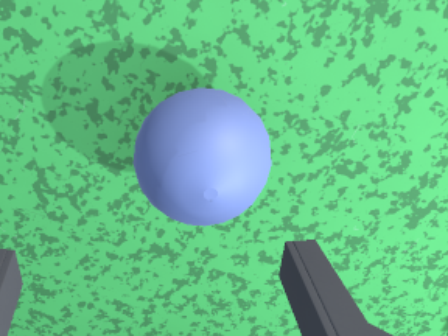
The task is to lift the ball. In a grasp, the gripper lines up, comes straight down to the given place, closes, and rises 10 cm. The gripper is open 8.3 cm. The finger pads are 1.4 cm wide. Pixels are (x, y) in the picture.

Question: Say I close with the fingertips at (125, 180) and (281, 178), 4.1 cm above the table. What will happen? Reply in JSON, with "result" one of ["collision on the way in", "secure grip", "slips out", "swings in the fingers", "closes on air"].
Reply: {"result": "secure grip"}
